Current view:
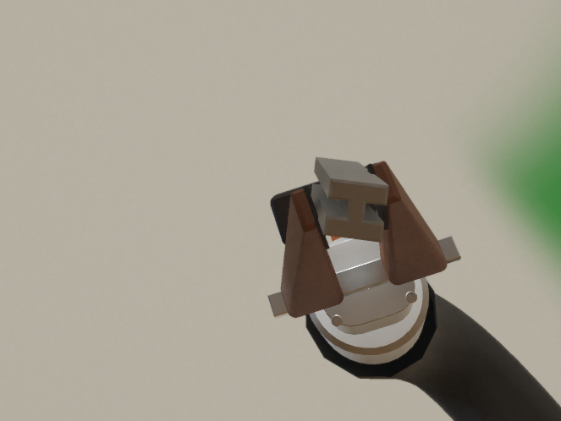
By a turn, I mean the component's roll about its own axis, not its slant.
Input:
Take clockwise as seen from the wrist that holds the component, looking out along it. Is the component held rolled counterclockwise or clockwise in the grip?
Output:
counterclockwise
